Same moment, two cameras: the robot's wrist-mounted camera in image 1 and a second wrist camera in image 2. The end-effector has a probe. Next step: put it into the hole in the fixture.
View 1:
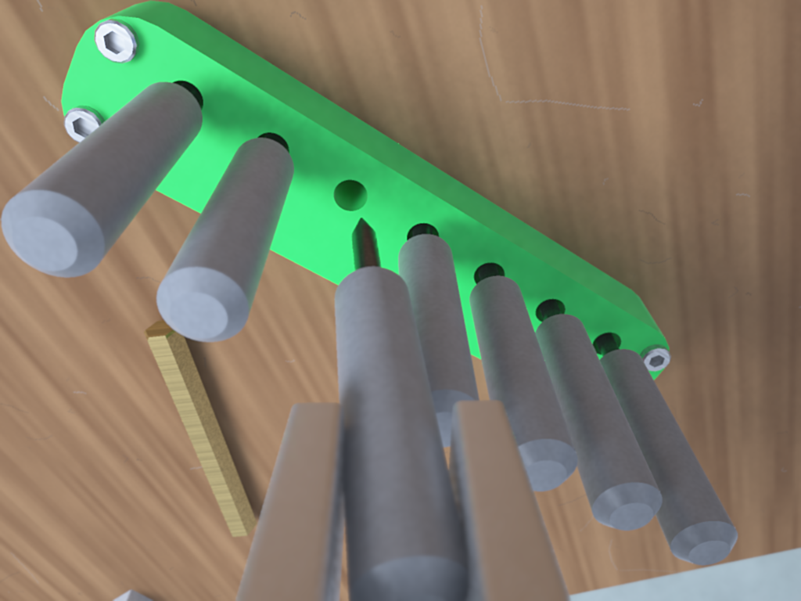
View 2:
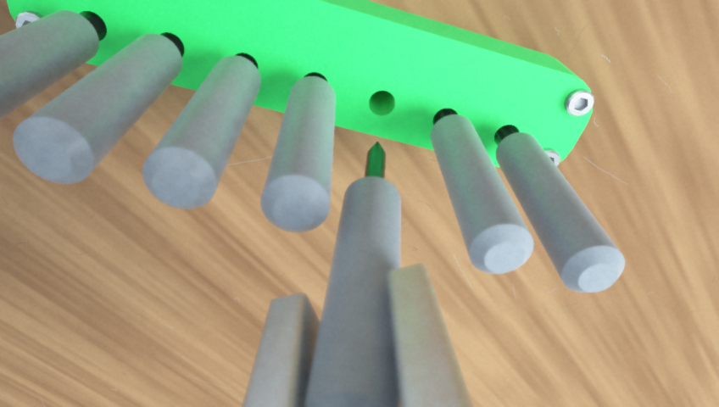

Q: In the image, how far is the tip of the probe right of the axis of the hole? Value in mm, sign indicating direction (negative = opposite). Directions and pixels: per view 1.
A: 2.3
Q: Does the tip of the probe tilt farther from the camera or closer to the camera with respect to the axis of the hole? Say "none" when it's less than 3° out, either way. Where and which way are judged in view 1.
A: none
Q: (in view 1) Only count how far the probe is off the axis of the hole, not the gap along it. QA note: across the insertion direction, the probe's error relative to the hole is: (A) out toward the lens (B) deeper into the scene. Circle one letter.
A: A
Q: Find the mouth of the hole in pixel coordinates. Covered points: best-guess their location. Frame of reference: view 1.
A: [350, 195]
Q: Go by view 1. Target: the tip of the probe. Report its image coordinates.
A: [361, 219]
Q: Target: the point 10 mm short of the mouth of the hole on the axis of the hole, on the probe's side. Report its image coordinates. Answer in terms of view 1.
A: [348, 218]
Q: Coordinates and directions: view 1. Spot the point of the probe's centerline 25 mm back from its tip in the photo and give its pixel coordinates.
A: [372, 304]
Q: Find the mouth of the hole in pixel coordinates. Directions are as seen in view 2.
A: [382, 103]
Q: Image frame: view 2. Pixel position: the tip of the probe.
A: [377, 142]
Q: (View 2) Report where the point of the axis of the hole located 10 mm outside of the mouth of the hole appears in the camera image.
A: [384, 119]
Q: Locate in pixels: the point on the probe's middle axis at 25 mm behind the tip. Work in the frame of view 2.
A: [371, 205]
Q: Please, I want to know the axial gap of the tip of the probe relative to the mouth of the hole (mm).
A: 15.2
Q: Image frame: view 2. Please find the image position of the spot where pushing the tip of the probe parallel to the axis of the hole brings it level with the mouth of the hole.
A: [374, 115]
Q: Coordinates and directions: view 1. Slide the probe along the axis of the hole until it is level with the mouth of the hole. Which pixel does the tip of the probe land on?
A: [364, 183]
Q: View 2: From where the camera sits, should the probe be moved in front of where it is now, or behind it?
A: in front
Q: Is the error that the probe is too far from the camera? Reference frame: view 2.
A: Yes
